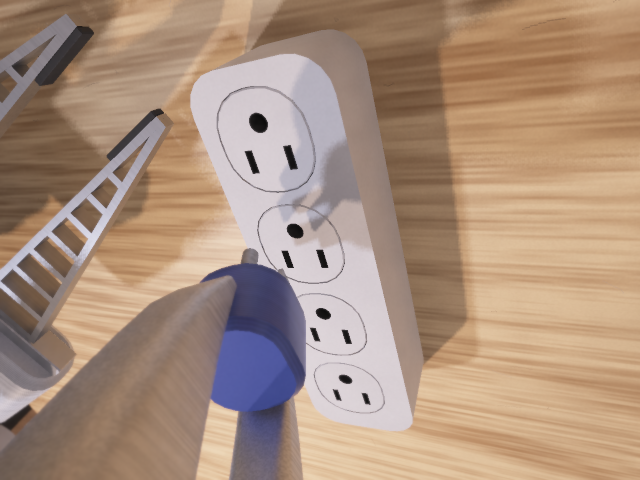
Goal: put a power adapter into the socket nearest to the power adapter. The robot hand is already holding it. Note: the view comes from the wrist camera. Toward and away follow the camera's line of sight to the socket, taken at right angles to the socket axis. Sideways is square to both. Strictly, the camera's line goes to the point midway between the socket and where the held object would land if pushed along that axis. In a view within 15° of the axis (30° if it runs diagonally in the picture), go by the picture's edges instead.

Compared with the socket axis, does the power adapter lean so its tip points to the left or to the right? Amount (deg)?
16.6° left
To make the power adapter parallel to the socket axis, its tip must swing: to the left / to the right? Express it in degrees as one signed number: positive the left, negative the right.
-16.6
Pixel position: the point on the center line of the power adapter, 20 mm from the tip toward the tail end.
(251, 315)
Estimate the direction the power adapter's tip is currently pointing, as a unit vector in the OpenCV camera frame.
[-0.03, -0.56, 0.83]
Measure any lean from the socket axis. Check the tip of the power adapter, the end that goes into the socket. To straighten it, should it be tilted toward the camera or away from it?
Toward the camera
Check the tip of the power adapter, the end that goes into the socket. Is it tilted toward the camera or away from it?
Away from it
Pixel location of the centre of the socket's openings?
(300, 246)
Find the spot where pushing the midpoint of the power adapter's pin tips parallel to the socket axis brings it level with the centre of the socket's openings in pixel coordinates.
(277, 241)
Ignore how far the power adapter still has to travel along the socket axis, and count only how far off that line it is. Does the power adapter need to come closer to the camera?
Yes.
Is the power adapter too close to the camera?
No.
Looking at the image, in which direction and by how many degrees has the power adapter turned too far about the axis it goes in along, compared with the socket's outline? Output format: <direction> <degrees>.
counterclockwise 2.8
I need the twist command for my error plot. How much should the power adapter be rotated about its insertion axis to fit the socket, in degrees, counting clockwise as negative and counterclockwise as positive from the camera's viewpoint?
-2.8°
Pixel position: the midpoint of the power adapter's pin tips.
(258, 268)
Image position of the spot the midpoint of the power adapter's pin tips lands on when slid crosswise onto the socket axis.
(282, 274)
